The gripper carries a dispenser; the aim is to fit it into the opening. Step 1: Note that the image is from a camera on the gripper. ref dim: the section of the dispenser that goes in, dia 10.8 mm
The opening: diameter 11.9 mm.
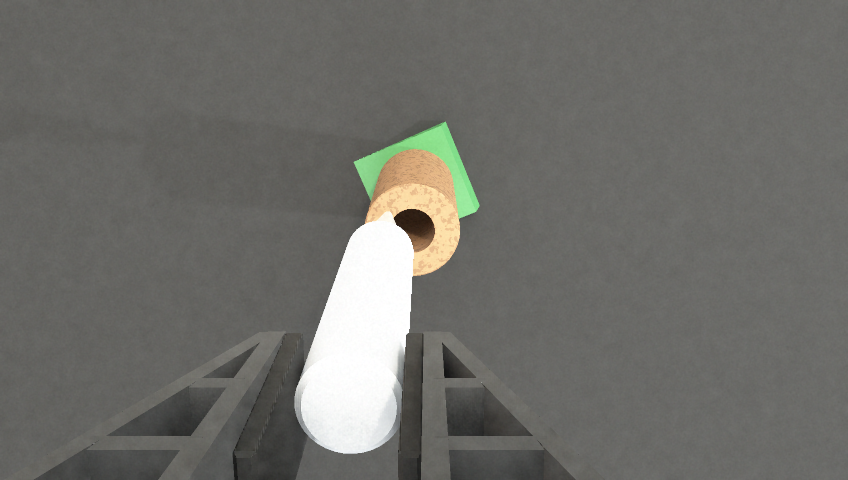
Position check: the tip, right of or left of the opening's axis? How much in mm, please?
6.2 mm left
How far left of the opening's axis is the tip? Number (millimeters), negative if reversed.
6.2
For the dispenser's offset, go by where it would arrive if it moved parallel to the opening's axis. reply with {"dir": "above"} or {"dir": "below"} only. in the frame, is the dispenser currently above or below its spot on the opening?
{"dir": "above"}
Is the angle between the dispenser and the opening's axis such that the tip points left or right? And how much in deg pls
0.1 degrees left
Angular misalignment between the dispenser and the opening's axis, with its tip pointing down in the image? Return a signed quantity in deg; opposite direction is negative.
0.5
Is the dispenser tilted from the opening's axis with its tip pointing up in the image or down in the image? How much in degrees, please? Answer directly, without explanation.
0.5 degrees down
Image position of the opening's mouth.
x=412, y=230
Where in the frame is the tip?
x=387, y=215
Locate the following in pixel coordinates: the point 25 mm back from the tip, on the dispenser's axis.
x=382, y=240
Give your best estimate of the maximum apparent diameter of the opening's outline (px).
46
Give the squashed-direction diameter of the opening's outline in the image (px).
44
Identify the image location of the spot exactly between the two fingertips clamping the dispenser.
x=356, y=385
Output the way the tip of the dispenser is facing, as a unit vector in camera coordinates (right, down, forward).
[0.00, -0.27, 0.96]
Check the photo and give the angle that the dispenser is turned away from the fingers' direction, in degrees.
0.5
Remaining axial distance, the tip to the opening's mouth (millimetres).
Hard to tell from nearly end-on: about 0 to 10 mm. A look from the side would settle it.
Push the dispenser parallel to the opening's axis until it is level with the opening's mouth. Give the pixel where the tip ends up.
x=388, y=214
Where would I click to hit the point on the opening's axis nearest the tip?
x=412, y=232
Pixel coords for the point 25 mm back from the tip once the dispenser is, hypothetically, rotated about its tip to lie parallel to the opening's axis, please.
x=382, y=241
